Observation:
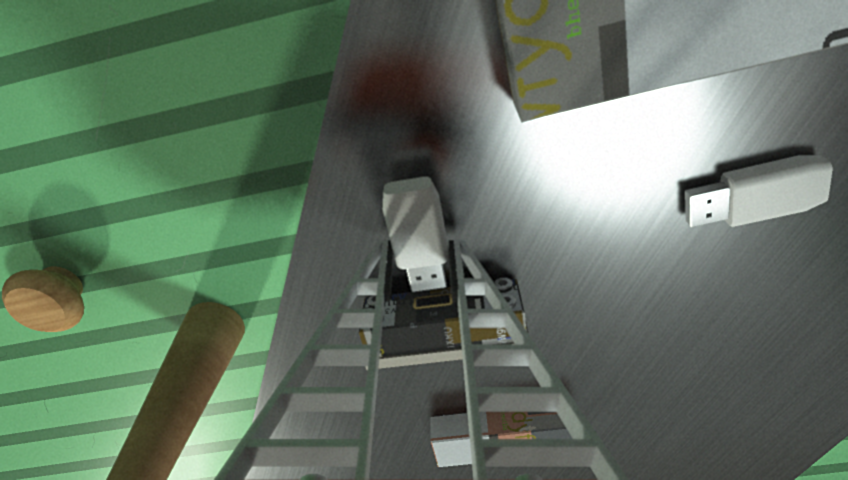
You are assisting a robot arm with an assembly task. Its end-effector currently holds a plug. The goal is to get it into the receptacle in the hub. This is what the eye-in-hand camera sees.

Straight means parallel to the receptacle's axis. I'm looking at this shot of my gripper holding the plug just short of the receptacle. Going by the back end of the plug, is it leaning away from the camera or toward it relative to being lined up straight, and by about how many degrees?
Toward the camera, 3°
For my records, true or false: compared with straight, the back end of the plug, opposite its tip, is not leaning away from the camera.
True
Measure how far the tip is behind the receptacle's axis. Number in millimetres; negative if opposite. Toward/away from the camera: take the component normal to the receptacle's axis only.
-1.3
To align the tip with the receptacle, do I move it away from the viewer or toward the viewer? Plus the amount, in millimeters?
away, 1.3 mm
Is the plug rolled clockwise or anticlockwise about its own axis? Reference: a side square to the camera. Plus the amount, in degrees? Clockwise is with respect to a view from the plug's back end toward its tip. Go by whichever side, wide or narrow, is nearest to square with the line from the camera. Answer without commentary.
clockwise, 7°
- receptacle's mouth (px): (432, 301)
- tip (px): (428, 285)
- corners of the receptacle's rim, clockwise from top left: (416, 298), (449, 294), (450, 303), (415, 307)
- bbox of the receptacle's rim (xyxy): [415, 294, 450, 307]
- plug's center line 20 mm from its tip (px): (419, 239)
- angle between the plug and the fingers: 88°
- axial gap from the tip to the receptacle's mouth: 8.2 mm
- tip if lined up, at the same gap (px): (429, 283)
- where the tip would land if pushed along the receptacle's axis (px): (432, 303)
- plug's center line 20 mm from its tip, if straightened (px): (419, 238)
